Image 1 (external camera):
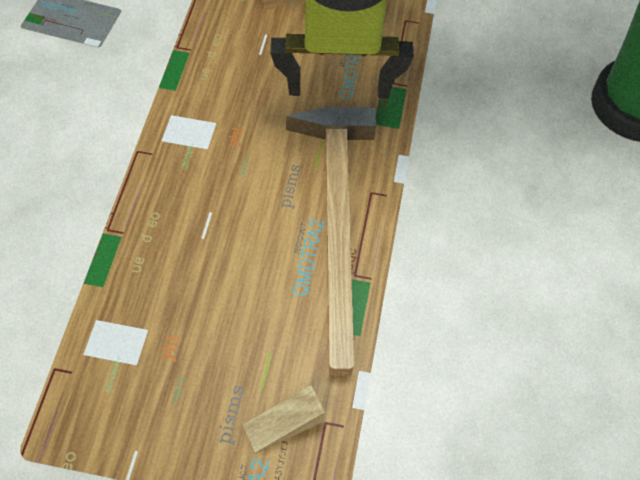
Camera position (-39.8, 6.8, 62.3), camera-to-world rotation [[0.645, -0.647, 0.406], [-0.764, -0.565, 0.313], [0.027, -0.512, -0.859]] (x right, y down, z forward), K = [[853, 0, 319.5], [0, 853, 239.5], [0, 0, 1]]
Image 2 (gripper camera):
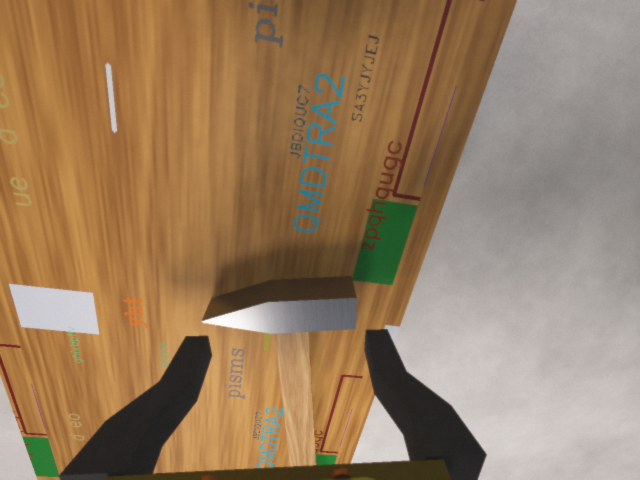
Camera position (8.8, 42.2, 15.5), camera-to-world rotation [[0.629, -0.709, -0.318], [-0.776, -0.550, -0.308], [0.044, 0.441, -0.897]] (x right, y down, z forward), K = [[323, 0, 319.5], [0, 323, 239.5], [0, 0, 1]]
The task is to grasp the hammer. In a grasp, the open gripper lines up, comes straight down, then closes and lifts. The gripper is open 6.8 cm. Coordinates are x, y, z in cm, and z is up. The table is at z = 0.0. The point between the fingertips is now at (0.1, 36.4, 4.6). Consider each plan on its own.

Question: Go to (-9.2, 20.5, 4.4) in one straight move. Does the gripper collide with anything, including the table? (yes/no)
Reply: no

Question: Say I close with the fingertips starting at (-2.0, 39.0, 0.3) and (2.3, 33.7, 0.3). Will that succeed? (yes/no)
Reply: no

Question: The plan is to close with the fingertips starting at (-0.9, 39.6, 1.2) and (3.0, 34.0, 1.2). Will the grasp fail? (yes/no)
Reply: yes

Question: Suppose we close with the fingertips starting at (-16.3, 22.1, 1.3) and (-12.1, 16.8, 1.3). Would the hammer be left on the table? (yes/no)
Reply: yes

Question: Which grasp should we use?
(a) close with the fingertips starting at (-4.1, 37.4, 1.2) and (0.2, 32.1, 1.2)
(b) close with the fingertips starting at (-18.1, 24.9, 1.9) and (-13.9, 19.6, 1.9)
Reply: (a)

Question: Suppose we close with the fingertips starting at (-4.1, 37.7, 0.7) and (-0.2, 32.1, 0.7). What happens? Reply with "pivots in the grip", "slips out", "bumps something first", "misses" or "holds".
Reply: holds

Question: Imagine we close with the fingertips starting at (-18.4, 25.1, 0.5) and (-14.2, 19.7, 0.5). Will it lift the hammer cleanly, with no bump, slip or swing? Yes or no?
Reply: No

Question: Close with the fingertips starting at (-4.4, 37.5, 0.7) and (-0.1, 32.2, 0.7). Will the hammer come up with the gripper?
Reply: Yes

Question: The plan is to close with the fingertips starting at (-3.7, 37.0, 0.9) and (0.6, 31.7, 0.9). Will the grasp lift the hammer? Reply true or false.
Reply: true

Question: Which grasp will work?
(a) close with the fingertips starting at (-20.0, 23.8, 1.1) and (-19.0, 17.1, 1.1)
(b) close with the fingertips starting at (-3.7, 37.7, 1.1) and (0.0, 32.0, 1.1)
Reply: (b)
